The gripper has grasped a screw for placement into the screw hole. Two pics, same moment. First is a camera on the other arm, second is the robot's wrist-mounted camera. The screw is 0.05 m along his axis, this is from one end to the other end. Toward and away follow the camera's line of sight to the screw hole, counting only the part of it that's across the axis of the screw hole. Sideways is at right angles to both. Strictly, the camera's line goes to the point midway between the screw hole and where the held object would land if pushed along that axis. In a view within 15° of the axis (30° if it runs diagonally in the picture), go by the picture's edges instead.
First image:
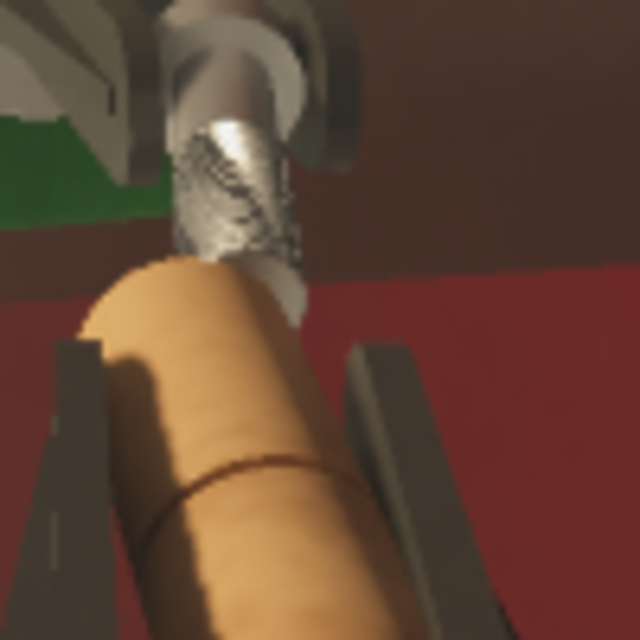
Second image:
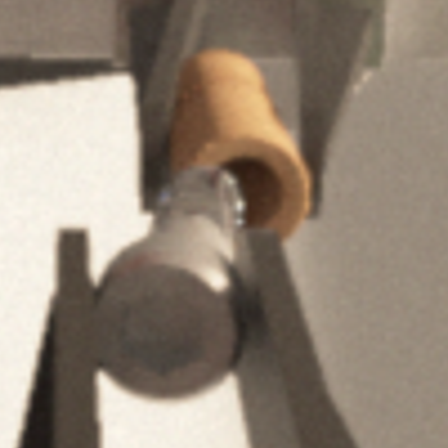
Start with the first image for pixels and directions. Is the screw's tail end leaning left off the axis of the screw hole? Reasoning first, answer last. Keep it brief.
Tip at [243, 302]
30 mm back along its center line: [226, 144]
If it were straight, that would be at [179, 158]
The difference has a component of 49.2 px right
At about 11.19 px/mm, that's 49.2 / 11.19 = 4.4 mm
Its tail end leans asin(4.4 / 30) = 8° that way, so its tip points left
Answer: no
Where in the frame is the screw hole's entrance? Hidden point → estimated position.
[183, 354]
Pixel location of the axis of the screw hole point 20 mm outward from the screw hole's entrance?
[143, 246]
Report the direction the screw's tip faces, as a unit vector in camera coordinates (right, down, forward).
[-0.07, 0.48, -0.88]
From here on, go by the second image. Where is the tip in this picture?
[201, 202]
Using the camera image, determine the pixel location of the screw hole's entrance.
[243, 197]
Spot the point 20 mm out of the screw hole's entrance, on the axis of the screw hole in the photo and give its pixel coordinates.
[259, 247]
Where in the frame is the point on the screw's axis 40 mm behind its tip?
[172, 301]
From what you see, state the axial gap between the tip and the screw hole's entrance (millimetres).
6.1 mm
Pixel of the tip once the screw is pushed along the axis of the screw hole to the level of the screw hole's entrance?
[198, 188]
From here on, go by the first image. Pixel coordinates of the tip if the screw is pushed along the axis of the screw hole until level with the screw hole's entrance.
[259, 336]
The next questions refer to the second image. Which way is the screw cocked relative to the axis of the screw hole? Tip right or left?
right
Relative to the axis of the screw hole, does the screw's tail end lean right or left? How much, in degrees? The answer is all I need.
left, 7°
